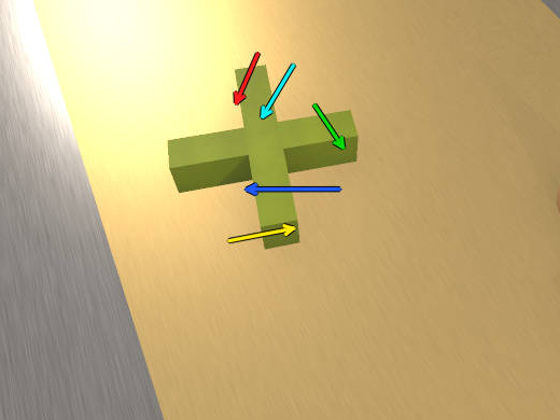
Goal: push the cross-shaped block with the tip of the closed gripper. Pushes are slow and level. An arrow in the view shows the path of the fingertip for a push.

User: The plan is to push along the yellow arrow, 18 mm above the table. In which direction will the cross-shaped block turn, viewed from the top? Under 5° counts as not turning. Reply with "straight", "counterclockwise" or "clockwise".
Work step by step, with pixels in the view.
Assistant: The push goes from (229, 240) to (293, 228).
In the view, it goes mostly right.
The center of mass is at (265, 151).
The push's line passes below the center of mass.
Pushing right, below the center of mass, turns it counterclockwise.
Answer: counterclockwise
